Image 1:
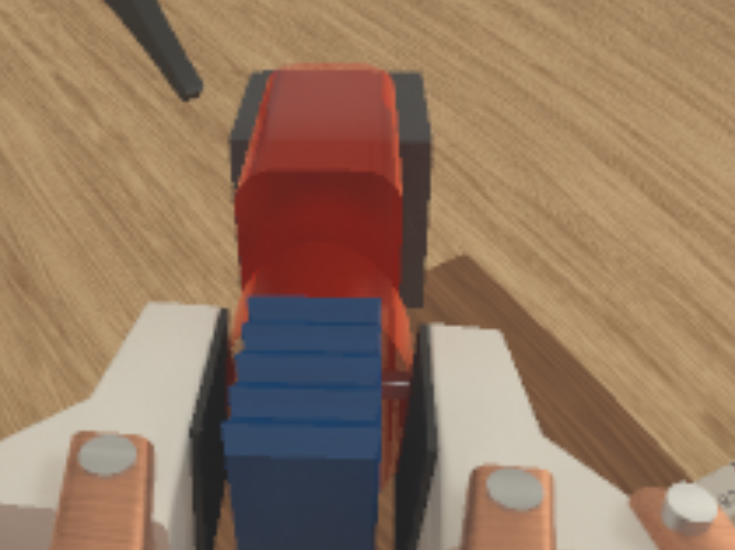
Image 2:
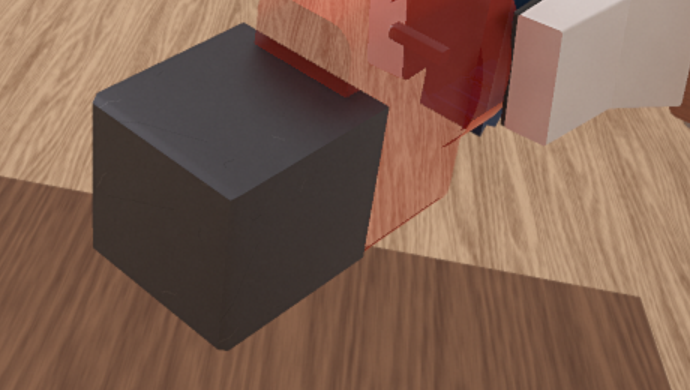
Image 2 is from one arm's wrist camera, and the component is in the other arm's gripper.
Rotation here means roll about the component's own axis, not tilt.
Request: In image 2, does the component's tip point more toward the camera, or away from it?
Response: Toward

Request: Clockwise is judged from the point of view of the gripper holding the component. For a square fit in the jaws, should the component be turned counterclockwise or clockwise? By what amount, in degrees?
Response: Clockwise, 4°

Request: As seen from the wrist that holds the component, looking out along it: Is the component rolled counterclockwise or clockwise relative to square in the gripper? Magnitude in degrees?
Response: Counterclockwise, 4°

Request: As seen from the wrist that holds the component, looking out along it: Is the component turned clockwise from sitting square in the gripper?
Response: No
